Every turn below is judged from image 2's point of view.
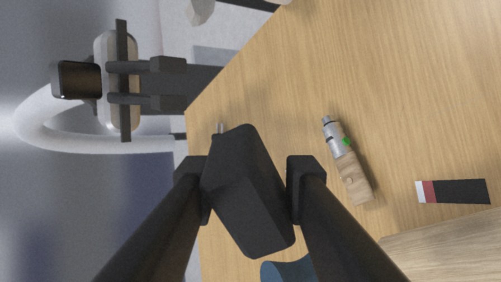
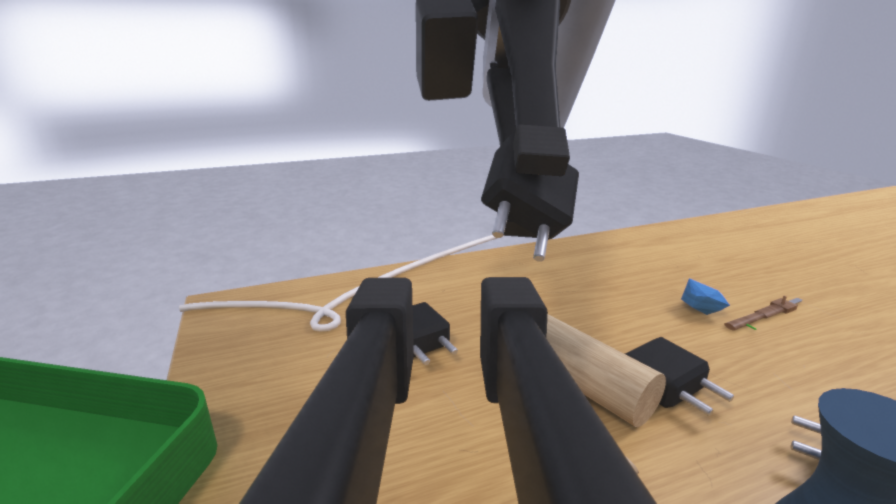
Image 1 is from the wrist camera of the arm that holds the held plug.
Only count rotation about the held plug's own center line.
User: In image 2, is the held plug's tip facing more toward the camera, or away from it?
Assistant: Toward

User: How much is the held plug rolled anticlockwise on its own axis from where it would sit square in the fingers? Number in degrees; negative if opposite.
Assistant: -25

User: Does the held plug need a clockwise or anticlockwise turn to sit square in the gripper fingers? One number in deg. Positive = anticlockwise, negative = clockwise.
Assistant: 25
